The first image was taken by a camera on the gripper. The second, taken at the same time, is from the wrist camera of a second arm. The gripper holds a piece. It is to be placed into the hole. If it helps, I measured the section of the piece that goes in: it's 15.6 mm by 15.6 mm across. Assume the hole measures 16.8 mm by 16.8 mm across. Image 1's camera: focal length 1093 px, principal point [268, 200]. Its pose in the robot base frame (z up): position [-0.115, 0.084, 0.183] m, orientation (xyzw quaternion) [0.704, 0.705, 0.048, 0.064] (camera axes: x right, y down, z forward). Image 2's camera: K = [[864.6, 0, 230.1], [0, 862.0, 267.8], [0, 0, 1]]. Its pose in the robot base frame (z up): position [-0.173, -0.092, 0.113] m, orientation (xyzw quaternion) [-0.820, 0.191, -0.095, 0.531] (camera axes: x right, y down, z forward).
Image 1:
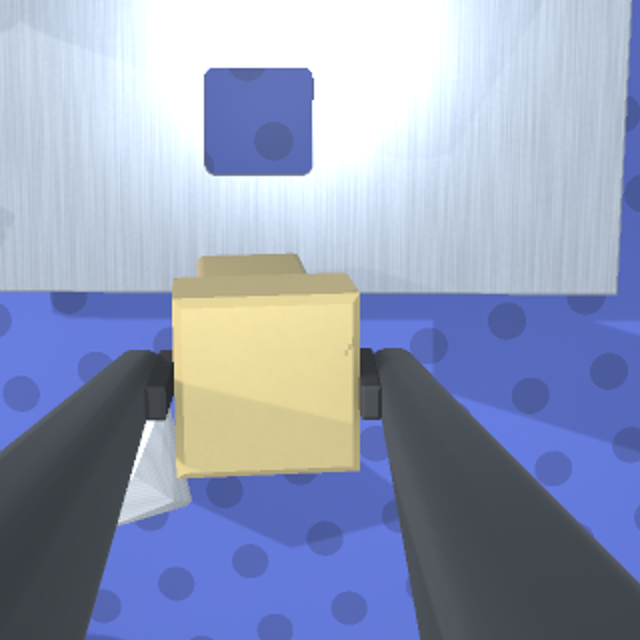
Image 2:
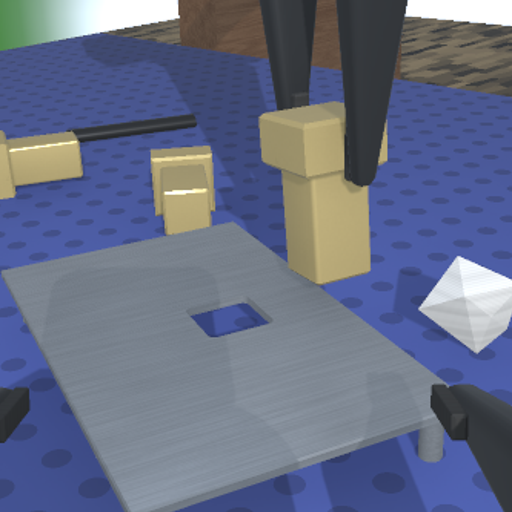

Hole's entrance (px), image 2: [229, 315]
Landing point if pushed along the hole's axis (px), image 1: [250, 294]
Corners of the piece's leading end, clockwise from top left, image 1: [202, 260], [294, 257], [295, 346], [204, 349]

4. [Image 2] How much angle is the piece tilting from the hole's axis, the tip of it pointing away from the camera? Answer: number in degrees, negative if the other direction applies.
-5

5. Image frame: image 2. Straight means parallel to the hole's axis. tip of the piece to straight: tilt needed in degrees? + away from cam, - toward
+5°

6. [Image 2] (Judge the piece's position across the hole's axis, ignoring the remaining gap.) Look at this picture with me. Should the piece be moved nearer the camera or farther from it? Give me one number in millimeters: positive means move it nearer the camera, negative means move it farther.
+11 mm

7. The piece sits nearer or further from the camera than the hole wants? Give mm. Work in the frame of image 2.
Further, 11 mm.
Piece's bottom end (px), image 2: [329, 271]
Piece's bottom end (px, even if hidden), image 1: [249, 303]

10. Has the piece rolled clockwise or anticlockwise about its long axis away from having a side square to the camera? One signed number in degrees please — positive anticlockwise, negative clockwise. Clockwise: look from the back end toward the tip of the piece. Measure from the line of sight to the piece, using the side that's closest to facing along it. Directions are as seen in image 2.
30
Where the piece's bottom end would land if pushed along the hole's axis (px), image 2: [329, 292]

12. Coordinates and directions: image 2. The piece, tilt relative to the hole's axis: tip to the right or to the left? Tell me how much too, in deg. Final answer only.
Right, 3°

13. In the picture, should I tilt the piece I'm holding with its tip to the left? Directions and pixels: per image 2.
Yes
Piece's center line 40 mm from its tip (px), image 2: [320, 112]
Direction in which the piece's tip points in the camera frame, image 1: [-0.07, -0.16, 0.99]
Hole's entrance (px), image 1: [258, 121]
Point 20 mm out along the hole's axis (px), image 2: [224, 239]
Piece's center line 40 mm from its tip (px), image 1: [268, 388]
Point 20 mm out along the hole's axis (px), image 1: [254, 134]

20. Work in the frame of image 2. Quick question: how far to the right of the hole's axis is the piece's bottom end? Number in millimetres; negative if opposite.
25

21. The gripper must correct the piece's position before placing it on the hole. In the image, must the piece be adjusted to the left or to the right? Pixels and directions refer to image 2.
To the left

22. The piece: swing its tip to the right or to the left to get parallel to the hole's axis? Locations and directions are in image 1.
Right

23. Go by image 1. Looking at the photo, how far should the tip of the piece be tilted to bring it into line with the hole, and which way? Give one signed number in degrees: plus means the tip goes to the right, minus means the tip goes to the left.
5°

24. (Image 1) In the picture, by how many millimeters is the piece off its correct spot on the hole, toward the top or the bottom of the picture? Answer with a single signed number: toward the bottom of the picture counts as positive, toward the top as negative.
+27 mm

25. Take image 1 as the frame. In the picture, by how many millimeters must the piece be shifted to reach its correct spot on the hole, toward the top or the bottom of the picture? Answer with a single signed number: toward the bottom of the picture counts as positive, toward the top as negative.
-27 mm
